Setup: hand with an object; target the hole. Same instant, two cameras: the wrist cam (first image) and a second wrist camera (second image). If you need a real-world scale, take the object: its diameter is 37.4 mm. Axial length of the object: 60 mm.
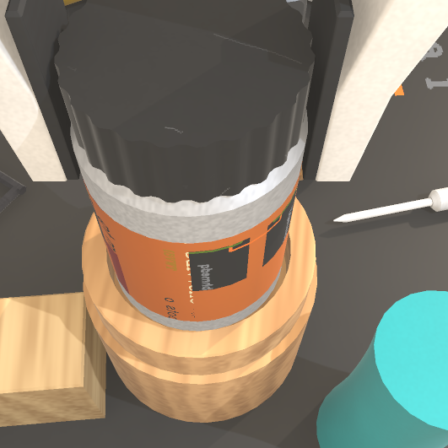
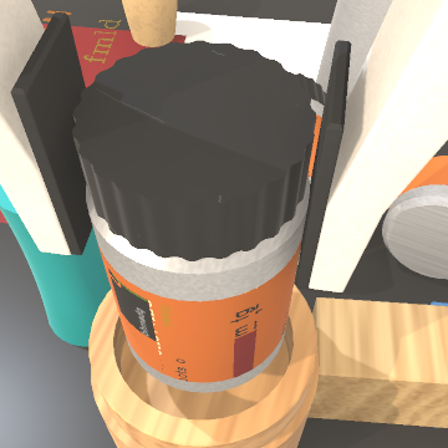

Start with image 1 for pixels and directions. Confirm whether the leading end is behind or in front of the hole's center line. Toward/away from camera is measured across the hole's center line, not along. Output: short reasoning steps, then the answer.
Image 1: leading end at (198, 256), hole at (198, 244)
Image 2: leading end at (205, 323), hole at (203, 335)
Let g be the gap along the axis, d the offset away from image 1's camera, and s the offset to the right in image 1
s ≈ -0.2 mm
In image 1 it looks -2.7 mm out along the axis: 0.5 g + 0.87 d = -2.7
In image 2 it looks 2.8 mm out along the axis: 0.5 g - 0.86 d + 0.14 s = 2.8
Solving: g = 0.2 mm, d = -3.2 mm
Final answer: in front

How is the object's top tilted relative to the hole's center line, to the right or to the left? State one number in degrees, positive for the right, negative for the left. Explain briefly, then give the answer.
Leading end at (198, 256)
50 mm back along its center line: (188, 97)
If it were straight, that would be at (188, 97)
The difference has a component of 0.0 px to the right
At about 6.61 px/mm, that's 0.0 / 6.61 = 0.0 mm
Its top leans asin(0.0 / 50) = 0° that way
Final answer: 0

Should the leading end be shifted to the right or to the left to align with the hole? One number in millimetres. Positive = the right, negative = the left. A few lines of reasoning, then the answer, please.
Leading end at (198, 256), hole at (198, 244)
Gap along the axis ≈ 0.2 mm
Pushed straight in, it lands at (198, 256)
Its miss has a component of 0.8 px to the left
Scale that way ≈ 4.41 px/mm
Offset = 0.8 / 4.41 = 0.2 mm
Final answer: 0.2

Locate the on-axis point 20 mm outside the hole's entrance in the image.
(195, 193)

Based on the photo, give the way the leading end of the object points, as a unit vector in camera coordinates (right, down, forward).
[0.00, 0.51, 0.86]

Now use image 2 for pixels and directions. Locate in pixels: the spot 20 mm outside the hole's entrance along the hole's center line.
(200, 286)

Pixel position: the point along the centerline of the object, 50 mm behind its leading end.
(197, 163)

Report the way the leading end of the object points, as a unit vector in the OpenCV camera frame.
[0.00, 0.51, 0.86]

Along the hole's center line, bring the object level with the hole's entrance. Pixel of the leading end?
(205, 323)
